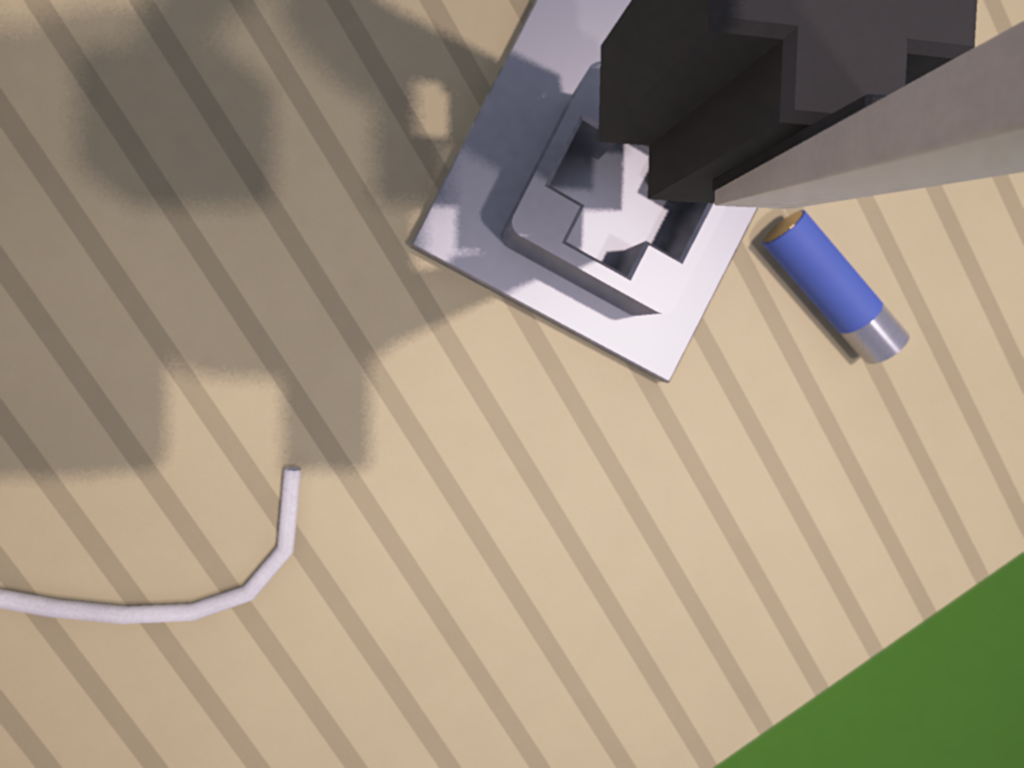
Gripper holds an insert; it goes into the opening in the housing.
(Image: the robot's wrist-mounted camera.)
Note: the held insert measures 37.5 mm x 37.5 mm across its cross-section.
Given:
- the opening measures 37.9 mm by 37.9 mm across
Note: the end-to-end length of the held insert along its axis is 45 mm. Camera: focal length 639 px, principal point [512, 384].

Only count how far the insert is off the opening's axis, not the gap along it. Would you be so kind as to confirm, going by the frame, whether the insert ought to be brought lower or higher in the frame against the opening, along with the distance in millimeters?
Lower, 8.5 mm
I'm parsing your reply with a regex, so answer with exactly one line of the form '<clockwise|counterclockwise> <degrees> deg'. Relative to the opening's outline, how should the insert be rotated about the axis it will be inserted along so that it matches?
clockwise 26 deg
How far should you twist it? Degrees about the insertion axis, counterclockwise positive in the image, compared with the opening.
-26
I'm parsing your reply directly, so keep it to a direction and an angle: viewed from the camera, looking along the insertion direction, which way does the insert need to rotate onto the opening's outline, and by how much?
clockwise 26°
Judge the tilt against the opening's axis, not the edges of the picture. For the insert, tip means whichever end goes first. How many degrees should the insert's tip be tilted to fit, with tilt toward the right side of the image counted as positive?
2°
